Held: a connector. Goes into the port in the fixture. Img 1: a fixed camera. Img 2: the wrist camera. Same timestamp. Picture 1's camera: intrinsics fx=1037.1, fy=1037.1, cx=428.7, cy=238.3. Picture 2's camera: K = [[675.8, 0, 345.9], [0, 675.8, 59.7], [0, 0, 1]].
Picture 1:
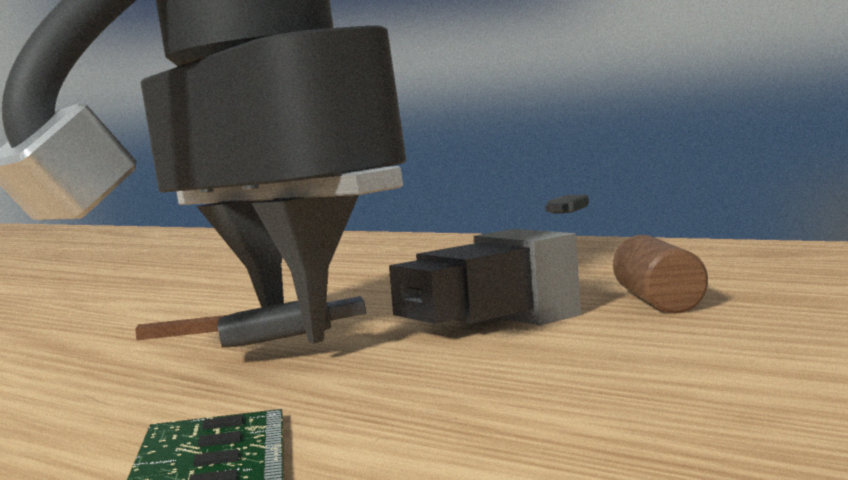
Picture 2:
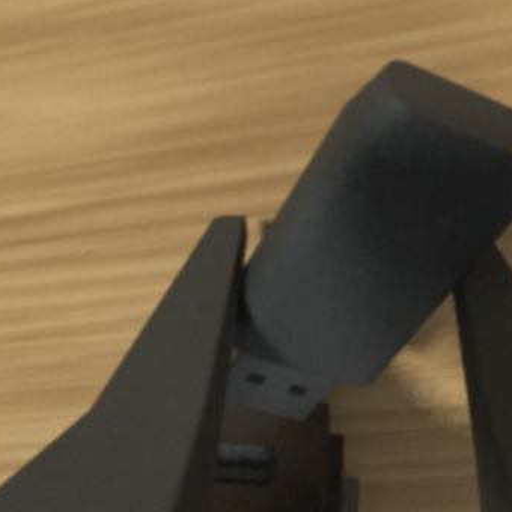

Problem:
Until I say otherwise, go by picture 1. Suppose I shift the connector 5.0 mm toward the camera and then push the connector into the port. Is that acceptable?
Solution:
No. Swing the connector's tail end 27° toward the camera, pivoting on its leading end. Twist it 3° clockwise, as seen from its tail end. Then make that move, and slide it straight in.
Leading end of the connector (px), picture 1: x=364, y=304
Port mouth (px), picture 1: x=411, y=293
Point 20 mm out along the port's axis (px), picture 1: x=360, y=304
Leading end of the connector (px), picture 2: x=259, y=392
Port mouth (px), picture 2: x=231, y=463
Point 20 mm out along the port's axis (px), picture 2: x=213, y=383
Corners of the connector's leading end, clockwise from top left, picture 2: x=215, y=362, x=304, y=388, x=302, y=422, x=209, y=397
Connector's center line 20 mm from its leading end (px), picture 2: x=332, y=293
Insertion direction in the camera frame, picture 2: [0.00, 0.81, 0.58]
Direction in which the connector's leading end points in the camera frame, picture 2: [-0.46, 0.76, 0.46]
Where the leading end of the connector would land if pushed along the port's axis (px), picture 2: x=268, y=454
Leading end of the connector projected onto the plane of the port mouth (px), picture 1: x=403, y=296

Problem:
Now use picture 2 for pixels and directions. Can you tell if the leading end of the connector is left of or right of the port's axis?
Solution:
Right

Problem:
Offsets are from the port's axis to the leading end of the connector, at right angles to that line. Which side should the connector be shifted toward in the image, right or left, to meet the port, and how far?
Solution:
Left, 5.0 mm
